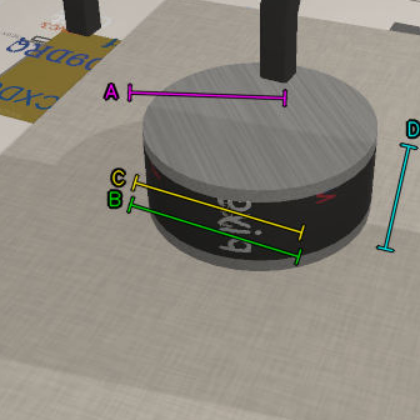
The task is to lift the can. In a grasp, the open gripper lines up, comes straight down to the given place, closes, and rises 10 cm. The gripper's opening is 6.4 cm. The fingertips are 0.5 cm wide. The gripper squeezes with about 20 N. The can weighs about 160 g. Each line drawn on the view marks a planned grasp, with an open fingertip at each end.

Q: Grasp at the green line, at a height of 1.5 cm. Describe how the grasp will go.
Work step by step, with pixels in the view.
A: Open fingertips: [130, 204] and [298, 256]
Way in: clear.
The fingers overlap it by 2.0 cm from their tips.
They only catch its edge, so the first finger pushes it aside.
Answer: A finger catches its edge, and pushes it aside.
